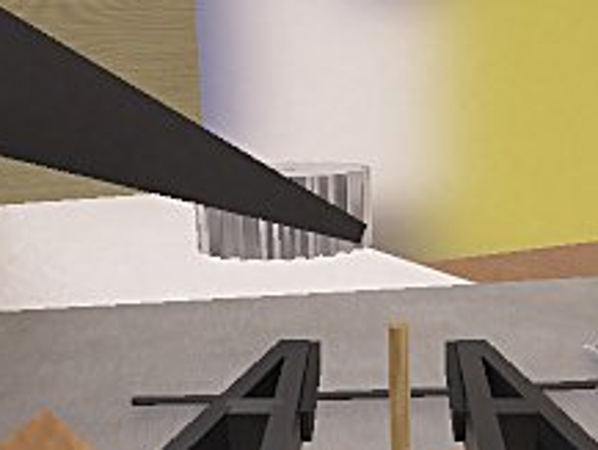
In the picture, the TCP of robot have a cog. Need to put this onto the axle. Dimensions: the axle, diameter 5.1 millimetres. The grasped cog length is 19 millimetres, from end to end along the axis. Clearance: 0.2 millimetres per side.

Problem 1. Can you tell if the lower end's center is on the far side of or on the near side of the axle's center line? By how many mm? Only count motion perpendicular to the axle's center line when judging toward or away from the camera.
Hard to tell from this view: somewhere between 8.0 mm to the far side and 19.0 mm to the far side. I'd look again from closer, or from another side.
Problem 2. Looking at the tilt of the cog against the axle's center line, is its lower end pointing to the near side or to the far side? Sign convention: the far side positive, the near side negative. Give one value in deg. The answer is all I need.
0
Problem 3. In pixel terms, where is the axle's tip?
(398, 325)
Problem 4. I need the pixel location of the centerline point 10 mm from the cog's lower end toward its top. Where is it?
(284, 205)
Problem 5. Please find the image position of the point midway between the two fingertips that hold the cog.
(326, 218)
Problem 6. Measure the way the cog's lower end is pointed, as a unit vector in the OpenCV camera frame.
[0.03, 0.98, 0.19]
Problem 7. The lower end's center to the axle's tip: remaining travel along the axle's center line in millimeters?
18.1 mm
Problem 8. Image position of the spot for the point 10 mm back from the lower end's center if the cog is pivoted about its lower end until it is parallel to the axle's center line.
(284, 205)
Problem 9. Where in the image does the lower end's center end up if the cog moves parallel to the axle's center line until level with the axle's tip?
(289, 313)
